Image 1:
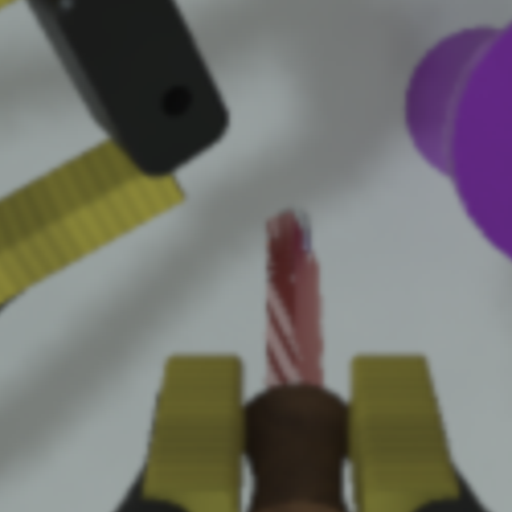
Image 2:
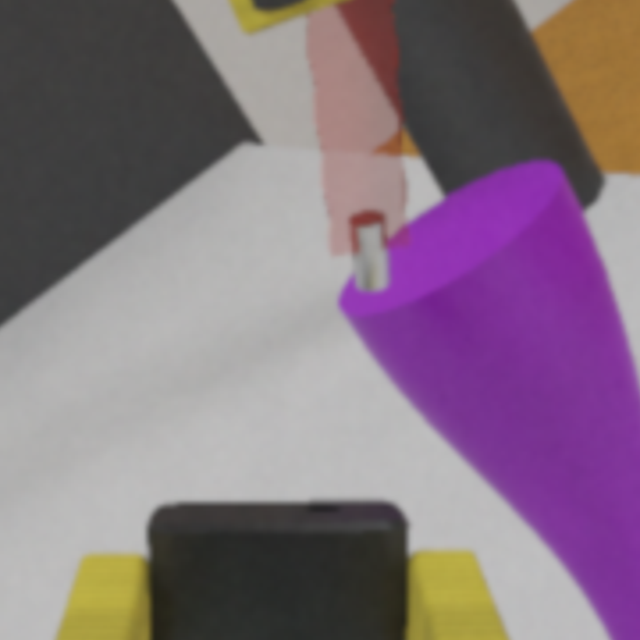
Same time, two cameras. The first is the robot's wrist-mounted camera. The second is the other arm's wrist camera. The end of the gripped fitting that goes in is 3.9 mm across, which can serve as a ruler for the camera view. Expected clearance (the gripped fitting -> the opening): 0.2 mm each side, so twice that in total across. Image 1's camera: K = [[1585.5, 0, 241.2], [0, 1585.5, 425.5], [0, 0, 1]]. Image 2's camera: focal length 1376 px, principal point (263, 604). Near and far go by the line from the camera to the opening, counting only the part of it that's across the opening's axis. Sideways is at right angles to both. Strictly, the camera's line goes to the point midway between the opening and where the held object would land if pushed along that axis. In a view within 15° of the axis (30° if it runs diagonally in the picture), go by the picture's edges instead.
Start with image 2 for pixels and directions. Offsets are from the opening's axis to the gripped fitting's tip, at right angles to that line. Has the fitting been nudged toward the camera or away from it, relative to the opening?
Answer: Away from it
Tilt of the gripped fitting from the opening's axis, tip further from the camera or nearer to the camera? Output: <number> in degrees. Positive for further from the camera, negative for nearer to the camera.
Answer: +26.8
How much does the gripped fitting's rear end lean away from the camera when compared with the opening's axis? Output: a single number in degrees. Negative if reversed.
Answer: -26.8
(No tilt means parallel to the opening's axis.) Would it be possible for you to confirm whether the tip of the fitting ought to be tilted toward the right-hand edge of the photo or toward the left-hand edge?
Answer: It ought to be tilted toward the left-hand edge.
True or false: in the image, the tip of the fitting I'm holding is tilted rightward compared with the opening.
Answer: True
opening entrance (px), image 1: (176, 101)
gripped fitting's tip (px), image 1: (293, 220)
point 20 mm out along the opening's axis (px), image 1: (248, 172)
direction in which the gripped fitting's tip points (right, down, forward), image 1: [0.02, -0.66, 0.75]
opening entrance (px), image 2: (324, 508)
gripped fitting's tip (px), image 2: (372, 282)
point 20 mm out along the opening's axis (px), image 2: (324, 331)
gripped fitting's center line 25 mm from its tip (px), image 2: (352, 56)
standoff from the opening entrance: 25.2 mm
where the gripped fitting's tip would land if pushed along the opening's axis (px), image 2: (370, 505)
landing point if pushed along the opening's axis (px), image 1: (200, 128)
